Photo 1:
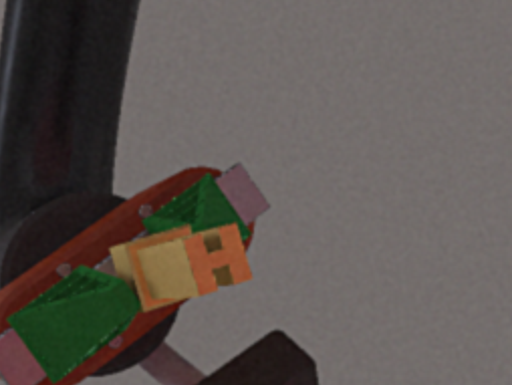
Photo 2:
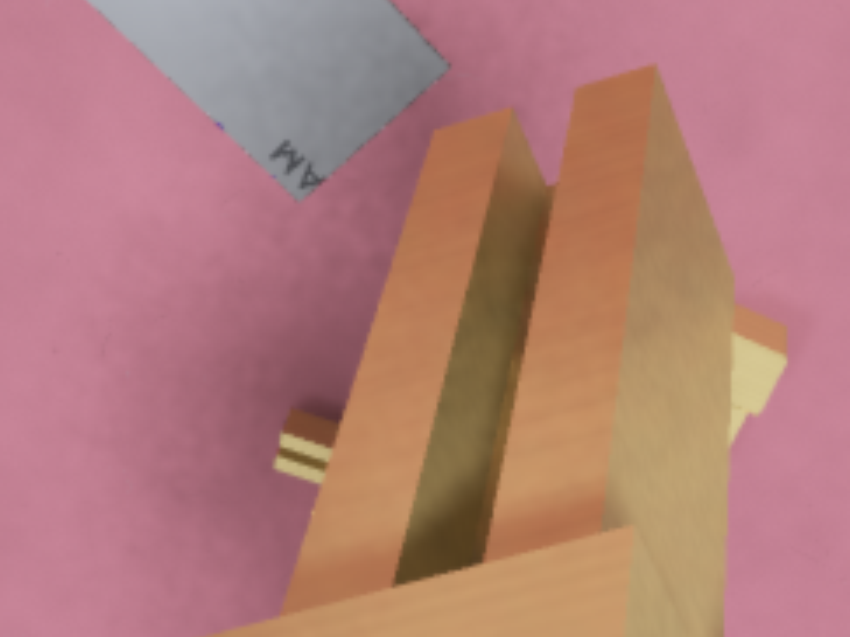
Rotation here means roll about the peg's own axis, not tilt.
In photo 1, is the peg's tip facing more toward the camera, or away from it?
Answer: Toward

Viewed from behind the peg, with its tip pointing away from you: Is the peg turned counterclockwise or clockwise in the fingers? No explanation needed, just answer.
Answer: Counterclockwise
